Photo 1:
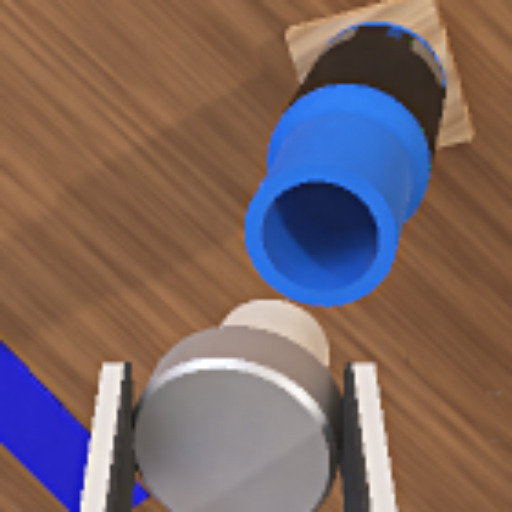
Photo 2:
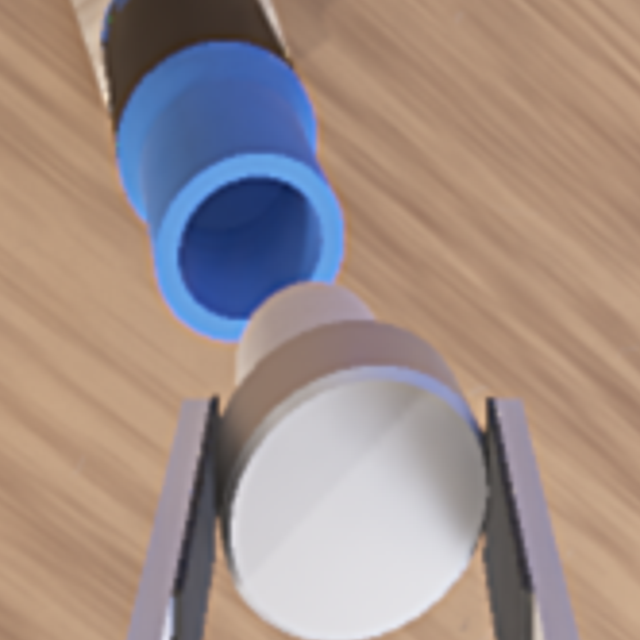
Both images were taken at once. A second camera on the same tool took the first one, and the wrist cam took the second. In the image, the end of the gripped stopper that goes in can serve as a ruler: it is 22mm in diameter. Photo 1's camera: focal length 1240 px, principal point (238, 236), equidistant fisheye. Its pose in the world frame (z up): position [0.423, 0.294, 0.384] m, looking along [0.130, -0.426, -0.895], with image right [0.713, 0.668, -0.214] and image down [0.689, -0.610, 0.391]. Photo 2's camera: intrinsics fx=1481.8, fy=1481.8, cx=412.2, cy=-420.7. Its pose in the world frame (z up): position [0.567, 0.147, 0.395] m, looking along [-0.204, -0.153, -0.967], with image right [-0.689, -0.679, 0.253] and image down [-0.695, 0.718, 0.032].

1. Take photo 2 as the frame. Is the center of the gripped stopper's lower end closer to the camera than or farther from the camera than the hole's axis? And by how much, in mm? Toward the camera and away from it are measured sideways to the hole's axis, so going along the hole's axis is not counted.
Closer, 3.4 mm

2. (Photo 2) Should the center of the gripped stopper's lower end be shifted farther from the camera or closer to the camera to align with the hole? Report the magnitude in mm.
Farther, 3.4 mm
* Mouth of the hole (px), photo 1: (320, 236)
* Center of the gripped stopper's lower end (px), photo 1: (272, 350)
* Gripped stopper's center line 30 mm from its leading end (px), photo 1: (233, 447)
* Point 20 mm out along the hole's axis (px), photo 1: (302, 281)
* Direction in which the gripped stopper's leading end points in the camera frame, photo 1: [0.21, -0.39, 0.90]
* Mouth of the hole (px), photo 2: (251, 247)
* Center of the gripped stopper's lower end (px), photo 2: (308, 352)
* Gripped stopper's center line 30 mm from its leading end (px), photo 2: (357, 497)
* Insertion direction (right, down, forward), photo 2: [-0.25, -0.03, 0.97]
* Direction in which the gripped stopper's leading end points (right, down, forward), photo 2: [-0.25, -0.03, 0.97]
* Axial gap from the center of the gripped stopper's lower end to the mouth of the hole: 38.3 mm
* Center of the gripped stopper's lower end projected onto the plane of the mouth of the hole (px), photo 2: (262, 220)
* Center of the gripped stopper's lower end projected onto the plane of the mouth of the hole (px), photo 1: (310, 256)

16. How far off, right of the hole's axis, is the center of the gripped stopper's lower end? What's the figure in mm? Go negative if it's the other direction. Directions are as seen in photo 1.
-0.3
